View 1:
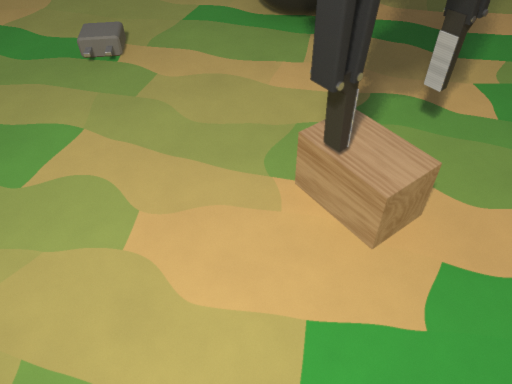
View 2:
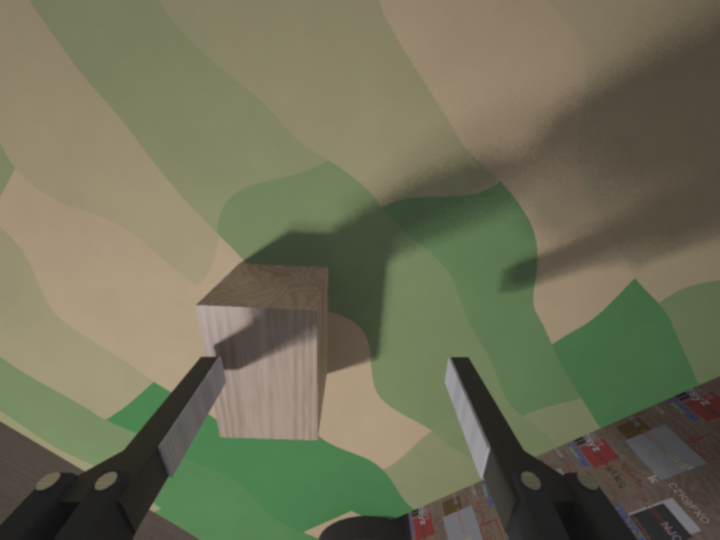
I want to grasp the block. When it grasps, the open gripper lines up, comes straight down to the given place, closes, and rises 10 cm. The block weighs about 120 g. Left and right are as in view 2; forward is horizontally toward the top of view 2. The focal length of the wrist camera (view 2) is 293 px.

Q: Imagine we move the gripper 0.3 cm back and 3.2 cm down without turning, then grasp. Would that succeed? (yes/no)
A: no

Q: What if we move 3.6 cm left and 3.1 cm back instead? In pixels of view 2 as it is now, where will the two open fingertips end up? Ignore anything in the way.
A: (160, 420) and (364, 420)

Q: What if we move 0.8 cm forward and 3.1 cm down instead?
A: (245, 316) and (432, 316)
